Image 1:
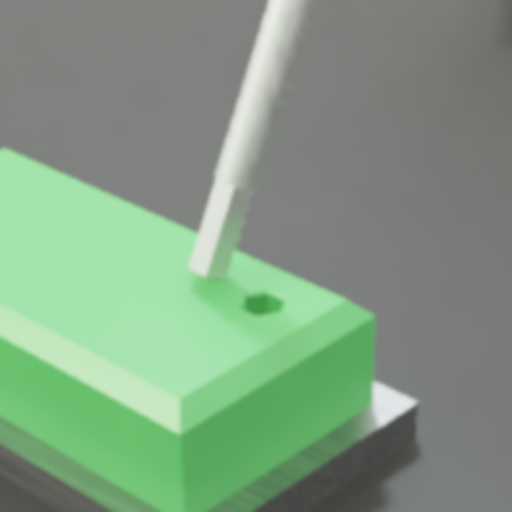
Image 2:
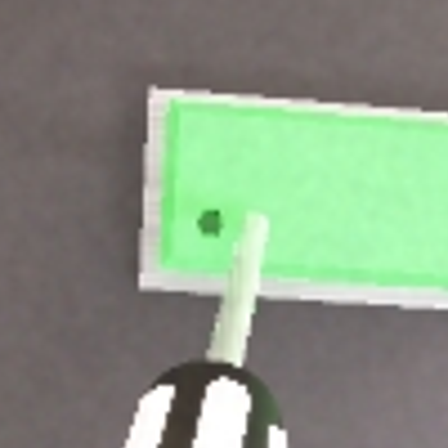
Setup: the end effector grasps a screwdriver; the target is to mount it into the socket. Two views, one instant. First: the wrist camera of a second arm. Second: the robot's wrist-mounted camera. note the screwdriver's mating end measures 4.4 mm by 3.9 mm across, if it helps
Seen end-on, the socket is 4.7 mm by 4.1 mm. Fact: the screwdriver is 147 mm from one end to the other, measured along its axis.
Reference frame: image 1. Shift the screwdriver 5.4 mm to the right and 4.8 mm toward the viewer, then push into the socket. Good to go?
Not yet. Tilt the screwdriver's tail end 19 degrees to the left and 11 degrees toward the viewer, pivoting on its tip. Twist it 5 degrees clockwise, as seen from its tail end. Then make that move, and guide it straight in.
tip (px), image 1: (207, 273)
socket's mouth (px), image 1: (262, 302)
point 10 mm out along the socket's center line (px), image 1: (260, 213)
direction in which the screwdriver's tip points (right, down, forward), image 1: [-0.26, 0.88, 0.39]
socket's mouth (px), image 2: (210, 223)
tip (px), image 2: (255, 223)
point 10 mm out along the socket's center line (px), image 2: (212, 218)
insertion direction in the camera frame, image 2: [-0.13, -0.08, 0.99]
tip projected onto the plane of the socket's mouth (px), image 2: (254, 223)
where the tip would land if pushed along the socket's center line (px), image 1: (207, 280)
